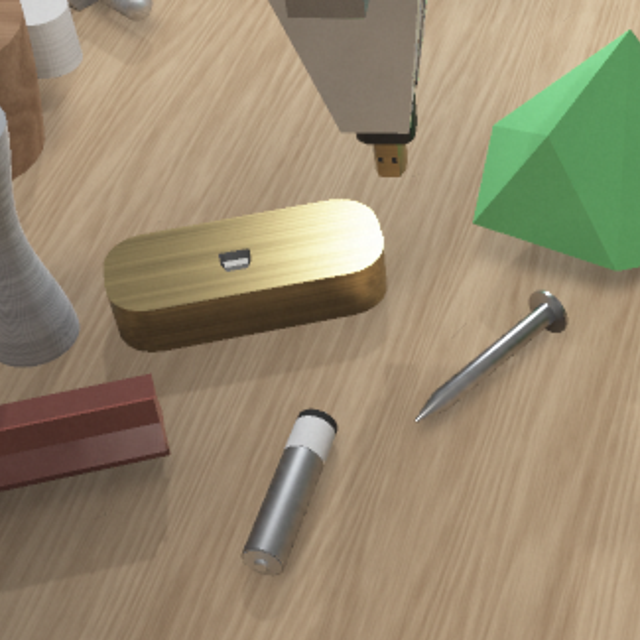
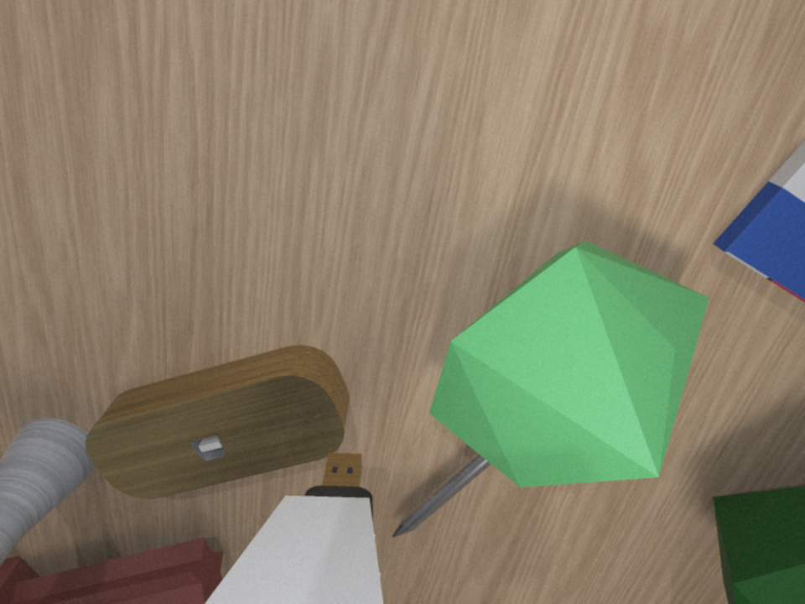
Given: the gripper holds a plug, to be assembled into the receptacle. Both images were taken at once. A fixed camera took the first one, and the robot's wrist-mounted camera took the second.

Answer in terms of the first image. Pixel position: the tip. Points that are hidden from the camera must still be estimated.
(391, 168)

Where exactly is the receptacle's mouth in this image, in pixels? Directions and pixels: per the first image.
(235, 260)

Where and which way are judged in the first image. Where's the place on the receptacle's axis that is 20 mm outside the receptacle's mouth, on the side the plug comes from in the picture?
(223, 201)

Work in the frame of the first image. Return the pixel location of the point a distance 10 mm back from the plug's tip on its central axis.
(387, 137)

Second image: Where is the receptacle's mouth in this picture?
(209, 448)

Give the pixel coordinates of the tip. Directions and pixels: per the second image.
(345, 463)

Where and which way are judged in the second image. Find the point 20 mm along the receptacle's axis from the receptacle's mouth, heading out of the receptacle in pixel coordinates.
(184, 503)

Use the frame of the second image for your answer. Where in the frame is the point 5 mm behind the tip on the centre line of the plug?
(343, 479)

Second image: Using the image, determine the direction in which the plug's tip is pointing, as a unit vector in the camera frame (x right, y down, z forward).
[0.02, -0.48, 0.88]

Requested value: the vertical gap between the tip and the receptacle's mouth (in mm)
20.3 mm

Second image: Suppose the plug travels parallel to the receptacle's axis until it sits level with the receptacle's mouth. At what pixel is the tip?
(353, 410)

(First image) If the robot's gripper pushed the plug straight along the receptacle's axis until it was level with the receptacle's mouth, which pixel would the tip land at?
(396, 228)

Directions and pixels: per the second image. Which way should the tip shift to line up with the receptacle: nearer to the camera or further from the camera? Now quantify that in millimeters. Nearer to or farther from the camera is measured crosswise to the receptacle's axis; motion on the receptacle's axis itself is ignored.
further, 27.1 mm

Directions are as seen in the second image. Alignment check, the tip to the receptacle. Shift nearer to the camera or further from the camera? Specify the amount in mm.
further, 27.1 mm

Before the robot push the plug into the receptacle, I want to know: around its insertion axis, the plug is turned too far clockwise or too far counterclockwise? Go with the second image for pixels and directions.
Too far clockwise

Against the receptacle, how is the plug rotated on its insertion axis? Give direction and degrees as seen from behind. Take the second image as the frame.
Clockwise 18.4°

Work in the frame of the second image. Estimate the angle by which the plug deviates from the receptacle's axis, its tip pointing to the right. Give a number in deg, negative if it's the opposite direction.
0.4

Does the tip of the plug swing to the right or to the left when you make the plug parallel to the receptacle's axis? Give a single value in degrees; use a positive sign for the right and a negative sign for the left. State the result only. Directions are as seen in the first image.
-1.2
